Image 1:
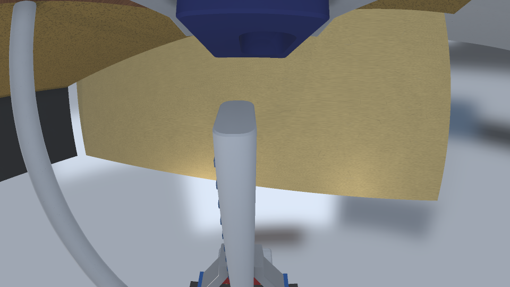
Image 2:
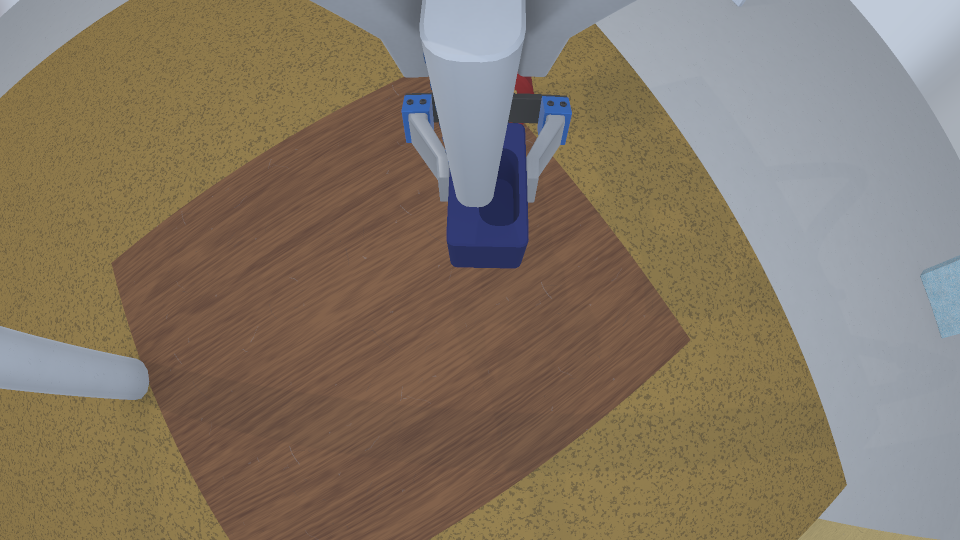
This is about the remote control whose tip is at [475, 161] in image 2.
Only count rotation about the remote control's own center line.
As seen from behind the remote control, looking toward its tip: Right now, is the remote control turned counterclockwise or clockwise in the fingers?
Clockwise
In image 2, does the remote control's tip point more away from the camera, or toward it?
Away
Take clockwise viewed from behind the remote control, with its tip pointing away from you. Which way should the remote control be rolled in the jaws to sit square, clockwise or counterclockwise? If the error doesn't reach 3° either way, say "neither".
neither
